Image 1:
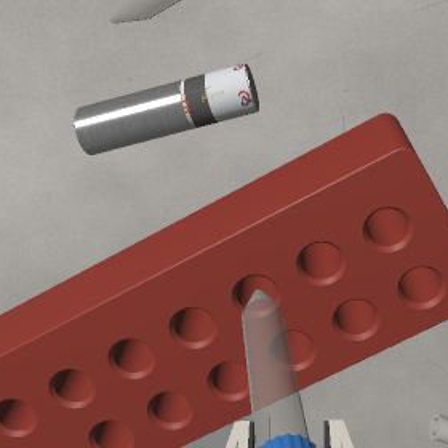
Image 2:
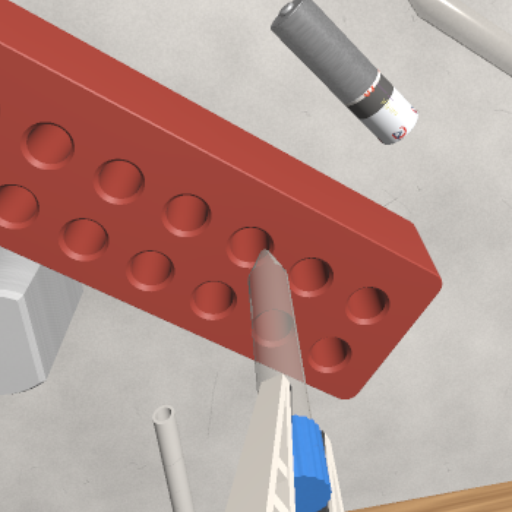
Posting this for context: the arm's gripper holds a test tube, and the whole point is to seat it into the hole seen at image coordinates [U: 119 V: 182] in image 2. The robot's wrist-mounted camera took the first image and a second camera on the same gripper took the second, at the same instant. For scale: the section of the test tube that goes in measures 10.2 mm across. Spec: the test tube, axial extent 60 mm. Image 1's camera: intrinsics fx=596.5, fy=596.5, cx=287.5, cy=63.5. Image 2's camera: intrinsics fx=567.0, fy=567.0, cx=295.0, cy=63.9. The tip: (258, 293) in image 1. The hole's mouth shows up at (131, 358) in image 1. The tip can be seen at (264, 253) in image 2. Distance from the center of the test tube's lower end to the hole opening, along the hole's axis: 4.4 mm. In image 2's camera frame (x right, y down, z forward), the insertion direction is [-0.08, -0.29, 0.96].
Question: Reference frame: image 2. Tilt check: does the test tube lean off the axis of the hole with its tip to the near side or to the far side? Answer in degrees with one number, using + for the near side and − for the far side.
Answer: +6.3
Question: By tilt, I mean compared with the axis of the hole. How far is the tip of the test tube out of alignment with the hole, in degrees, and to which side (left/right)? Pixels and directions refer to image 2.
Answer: 4.8 degrees, left
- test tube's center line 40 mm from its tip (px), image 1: (278, 418)
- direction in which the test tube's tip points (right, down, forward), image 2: [-0.14, -0.40, 0.91]
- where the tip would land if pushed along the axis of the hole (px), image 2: (264, 243)
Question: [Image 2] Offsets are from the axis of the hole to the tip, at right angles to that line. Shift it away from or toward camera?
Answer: Toward
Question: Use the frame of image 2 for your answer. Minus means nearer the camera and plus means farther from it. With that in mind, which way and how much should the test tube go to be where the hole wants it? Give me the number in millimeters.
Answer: -13 mm
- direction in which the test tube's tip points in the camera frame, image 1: [-0.14, -0.25, 0.96]
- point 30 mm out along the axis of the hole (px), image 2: (88, 250)
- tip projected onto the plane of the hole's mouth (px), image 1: (259, 283)
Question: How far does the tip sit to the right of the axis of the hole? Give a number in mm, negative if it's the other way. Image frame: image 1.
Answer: +30
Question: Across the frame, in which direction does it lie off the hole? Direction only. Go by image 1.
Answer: right
